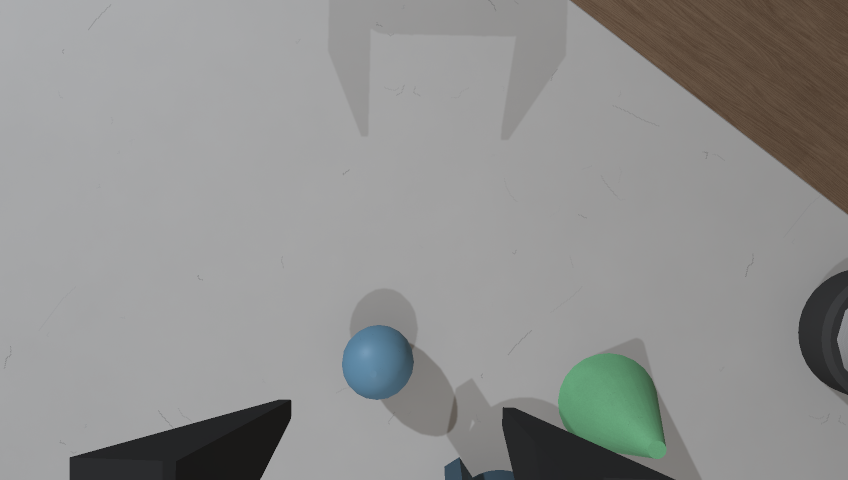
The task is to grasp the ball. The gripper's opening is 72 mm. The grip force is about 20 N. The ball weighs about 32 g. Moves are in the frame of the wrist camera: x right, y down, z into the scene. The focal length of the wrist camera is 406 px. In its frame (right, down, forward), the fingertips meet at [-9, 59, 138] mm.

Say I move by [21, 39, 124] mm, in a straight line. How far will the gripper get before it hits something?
About 113 mm
